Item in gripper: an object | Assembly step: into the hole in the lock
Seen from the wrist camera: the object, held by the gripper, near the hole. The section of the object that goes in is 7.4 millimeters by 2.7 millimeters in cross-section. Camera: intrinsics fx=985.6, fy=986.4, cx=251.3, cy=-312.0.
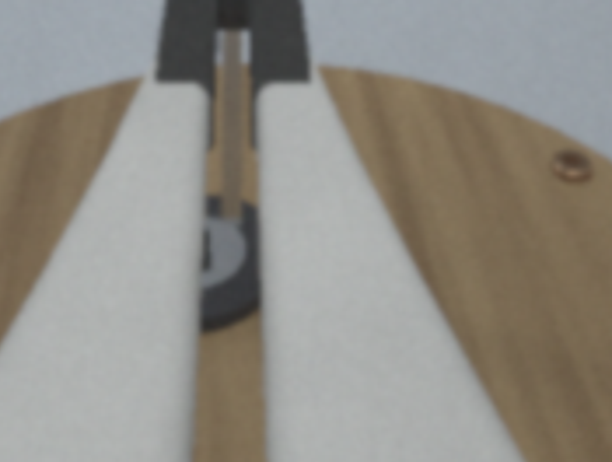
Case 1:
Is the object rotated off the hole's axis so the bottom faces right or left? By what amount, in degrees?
Left, 4 deg
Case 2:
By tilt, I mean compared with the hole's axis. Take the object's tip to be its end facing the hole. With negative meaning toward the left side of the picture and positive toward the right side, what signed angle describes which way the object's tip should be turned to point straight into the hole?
+4°
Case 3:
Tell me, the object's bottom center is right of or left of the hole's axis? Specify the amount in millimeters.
Right, 5.0 mm
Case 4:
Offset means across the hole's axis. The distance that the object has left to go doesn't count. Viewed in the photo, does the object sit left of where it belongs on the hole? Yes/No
No
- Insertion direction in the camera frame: [0.06, 0.98, 0.19]
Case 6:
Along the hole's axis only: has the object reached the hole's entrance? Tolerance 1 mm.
No
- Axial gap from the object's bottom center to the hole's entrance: 6.1 mm
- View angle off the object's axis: 51 deg
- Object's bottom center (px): [231, 219]
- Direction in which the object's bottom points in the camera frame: [-0.01, 0.98, 0.18]
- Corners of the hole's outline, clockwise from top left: [186, 232], [210, 229], [211, 271], [186, 274]
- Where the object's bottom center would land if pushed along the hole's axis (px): [234, 257]
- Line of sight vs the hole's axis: 50 deg
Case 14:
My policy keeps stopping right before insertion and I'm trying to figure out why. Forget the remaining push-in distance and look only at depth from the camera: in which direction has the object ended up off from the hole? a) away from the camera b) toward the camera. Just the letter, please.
b
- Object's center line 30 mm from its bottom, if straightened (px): [217, 23]
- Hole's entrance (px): [198, 251]
